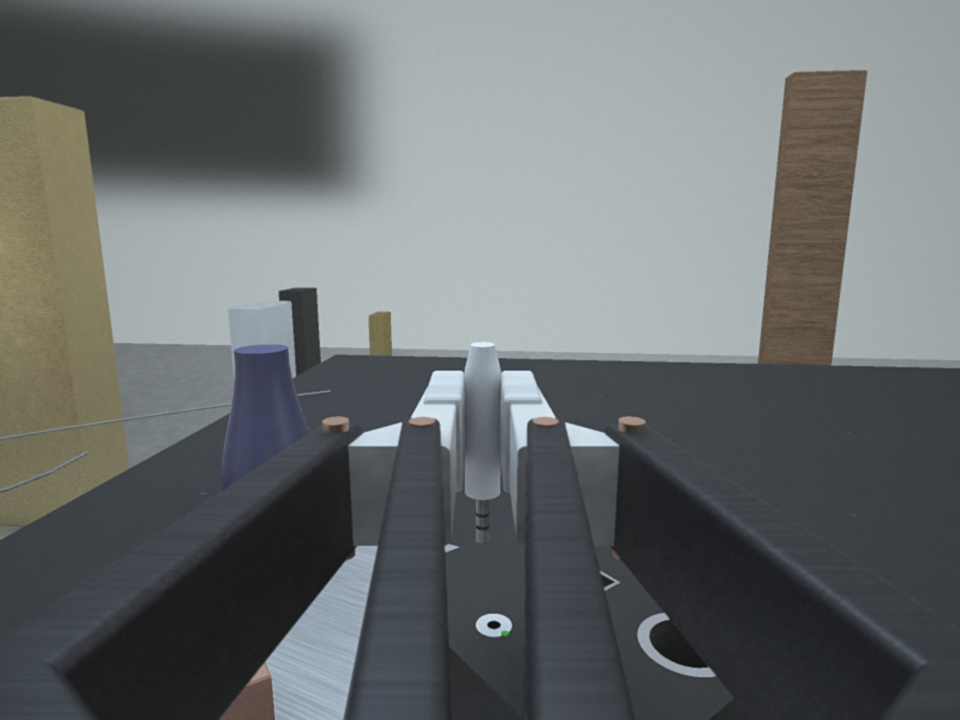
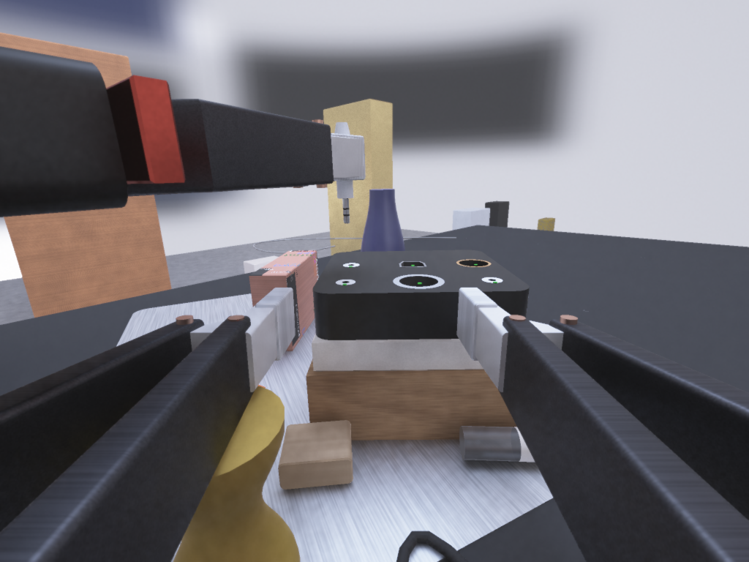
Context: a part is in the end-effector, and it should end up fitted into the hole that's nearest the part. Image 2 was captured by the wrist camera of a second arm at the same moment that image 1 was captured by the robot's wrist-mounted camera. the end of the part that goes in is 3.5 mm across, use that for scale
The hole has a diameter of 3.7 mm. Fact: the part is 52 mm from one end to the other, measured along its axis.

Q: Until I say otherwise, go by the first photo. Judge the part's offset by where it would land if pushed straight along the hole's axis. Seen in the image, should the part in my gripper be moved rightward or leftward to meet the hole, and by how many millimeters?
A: Rightward, 3 mm
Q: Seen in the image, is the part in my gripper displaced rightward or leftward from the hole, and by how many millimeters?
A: Leftward, 3 mm
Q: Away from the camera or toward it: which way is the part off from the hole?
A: away
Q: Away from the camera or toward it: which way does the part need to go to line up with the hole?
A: toward
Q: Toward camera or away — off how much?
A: 1 mm away from the camera.
